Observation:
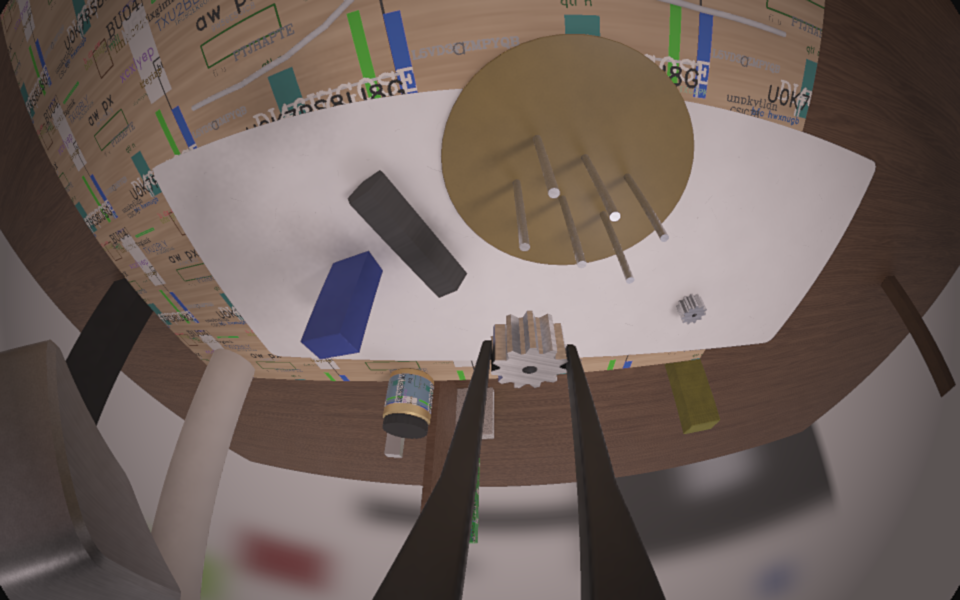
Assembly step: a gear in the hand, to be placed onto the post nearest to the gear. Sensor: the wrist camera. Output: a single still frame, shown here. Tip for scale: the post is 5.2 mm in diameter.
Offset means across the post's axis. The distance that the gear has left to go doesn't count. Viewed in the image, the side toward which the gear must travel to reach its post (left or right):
Right
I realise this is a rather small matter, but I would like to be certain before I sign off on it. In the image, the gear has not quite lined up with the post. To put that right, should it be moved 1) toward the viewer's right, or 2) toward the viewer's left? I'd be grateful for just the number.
1
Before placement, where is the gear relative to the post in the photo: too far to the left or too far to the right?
It's too far to the left.
